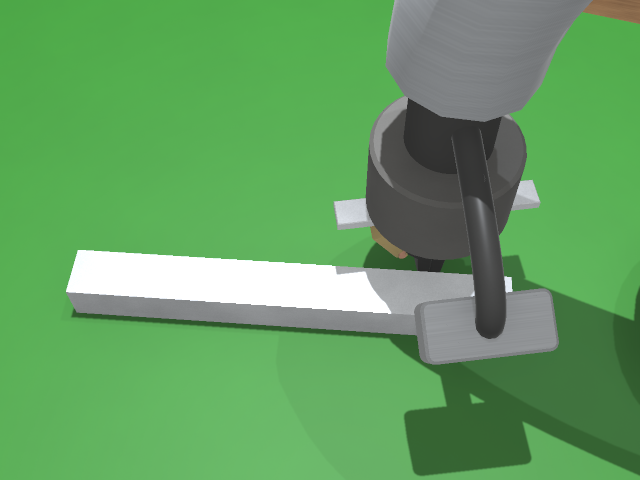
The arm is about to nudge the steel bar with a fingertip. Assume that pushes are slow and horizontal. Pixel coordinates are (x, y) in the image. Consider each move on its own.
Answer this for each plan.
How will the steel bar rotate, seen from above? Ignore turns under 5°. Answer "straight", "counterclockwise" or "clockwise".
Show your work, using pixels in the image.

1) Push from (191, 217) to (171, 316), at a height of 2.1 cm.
Center of mass: (290, 295)
Looking along the push, its line passes 6.9 cm right of the center of mass.
Pushing on the right turns it counterclockwise.
Answer: counterclockwise

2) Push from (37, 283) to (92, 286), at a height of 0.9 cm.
Center of mass: (290, 295)
Looking along the push, its line passes 0.1 cm left of the center of mass.
That leaves almost no lever to turn it.
Answer: straight
